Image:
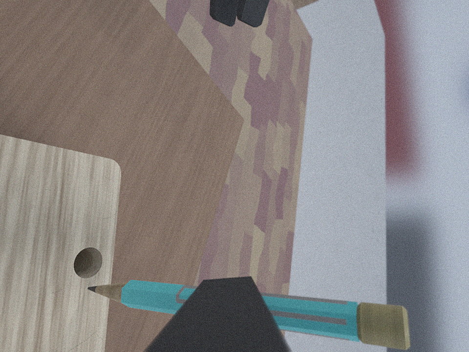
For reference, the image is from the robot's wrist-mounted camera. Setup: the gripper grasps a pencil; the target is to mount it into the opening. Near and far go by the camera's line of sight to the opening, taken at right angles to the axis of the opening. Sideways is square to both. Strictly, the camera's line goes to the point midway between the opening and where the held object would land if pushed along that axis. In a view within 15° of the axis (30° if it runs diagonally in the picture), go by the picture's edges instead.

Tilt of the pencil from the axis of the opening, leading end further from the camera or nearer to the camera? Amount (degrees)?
8° nearer
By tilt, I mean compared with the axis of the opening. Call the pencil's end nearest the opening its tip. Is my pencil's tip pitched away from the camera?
No.
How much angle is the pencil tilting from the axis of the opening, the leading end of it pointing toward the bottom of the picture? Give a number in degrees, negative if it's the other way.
4
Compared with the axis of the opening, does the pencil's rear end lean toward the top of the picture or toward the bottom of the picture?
up
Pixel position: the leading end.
(88, 288)
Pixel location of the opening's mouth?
(88, 262)
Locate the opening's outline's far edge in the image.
(101, 265)
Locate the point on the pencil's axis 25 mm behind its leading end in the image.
(131, 293)
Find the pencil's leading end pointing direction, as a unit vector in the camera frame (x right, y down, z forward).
[-0.89, 0.08, 0.45]
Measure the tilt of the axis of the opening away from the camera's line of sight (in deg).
31
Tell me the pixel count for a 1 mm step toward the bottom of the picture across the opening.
2.4
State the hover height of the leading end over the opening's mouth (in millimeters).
0.2
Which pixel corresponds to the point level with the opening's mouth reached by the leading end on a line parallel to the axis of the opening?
(88, 288)
